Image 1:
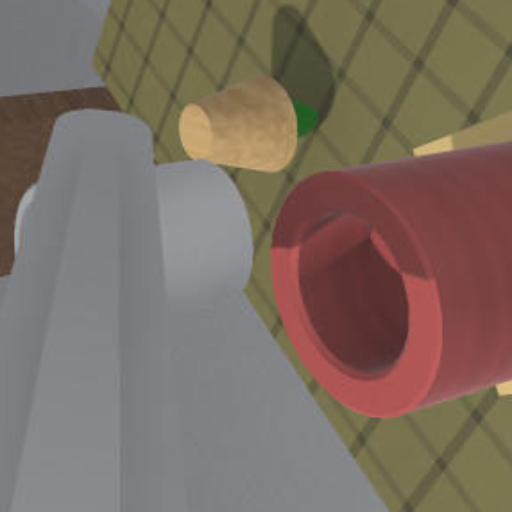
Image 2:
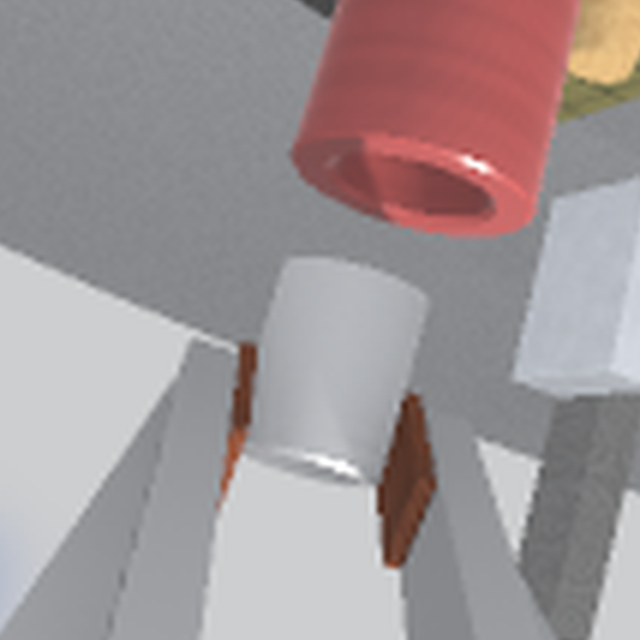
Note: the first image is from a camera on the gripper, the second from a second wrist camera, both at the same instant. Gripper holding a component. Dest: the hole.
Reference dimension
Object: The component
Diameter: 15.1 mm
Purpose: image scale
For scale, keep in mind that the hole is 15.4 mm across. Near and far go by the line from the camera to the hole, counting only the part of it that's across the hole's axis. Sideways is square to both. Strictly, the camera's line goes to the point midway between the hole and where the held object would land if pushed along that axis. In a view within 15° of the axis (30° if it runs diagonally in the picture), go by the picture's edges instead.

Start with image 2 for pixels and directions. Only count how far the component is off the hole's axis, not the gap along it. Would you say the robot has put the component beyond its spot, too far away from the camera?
Yes
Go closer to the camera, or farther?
Closer.
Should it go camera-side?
Yes.
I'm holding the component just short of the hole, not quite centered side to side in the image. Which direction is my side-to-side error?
Leftward.
